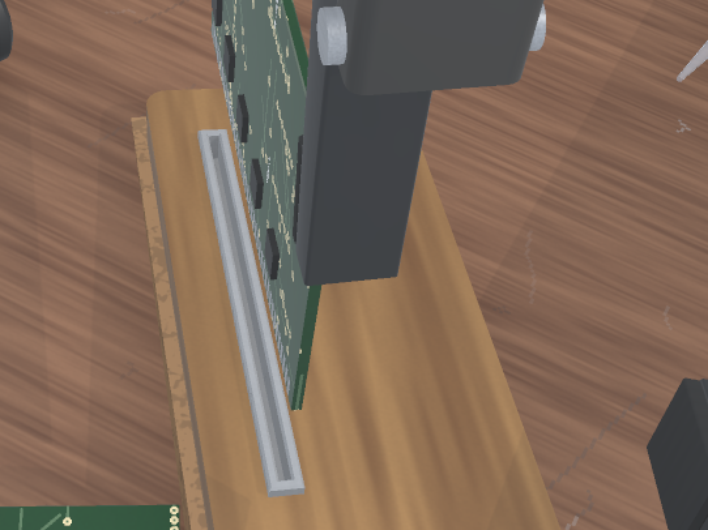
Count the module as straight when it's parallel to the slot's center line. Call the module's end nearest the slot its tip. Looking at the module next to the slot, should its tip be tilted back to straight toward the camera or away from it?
Its tip should be tilted back toward the camera.
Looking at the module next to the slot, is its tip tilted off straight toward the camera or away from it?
Its tip is tilted off away from the camera.
